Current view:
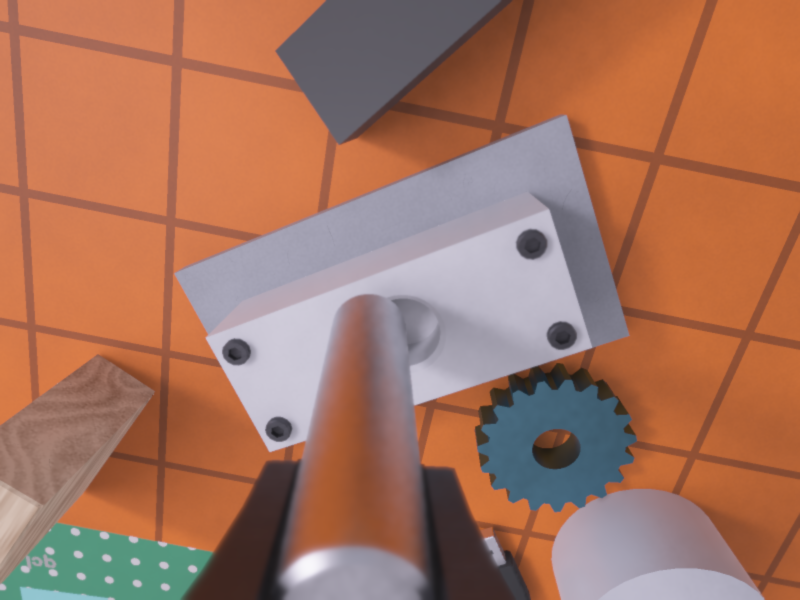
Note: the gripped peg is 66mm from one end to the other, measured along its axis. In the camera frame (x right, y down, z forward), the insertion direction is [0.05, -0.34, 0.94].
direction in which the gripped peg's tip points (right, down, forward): [-0.03, -0.36, 0.93]
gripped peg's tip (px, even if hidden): [369, 326]
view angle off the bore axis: 24°
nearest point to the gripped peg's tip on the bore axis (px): [401, 350]
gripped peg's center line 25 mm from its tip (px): [365, 387]

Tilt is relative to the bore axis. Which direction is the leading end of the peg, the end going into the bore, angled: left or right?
left

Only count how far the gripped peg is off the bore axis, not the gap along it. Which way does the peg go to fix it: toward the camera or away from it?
Away from the camera, 3.9 mm.
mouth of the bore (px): [403, 335]
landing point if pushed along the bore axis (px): [372, 312]
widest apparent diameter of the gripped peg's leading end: 63 px
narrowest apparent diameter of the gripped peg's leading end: 57 px
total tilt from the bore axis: 5°
